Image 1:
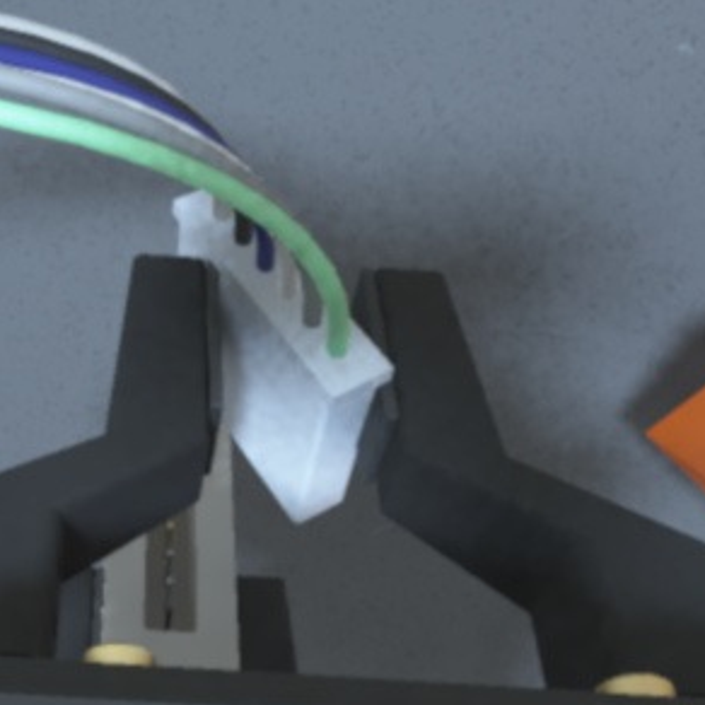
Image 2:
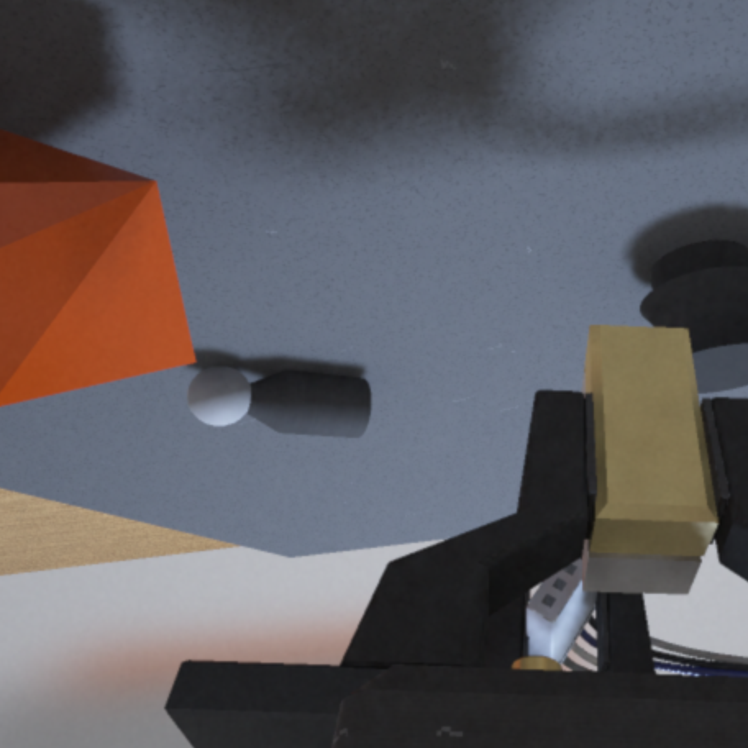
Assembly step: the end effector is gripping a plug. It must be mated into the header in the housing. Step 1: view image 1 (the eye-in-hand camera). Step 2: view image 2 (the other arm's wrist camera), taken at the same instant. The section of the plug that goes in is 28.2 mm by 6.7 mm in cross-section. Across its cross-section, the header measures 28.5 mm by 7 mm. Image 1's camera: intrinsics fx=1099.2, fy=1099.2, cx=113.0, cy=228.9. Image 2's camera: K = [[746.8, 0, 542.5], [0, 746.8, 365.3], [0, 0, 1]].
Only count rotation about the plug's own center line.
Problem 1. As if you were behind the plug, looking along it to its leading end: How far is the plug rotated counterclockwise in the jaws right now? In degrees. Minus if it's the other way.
+31

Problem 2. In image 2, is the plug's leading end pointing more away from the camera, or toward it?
Toward
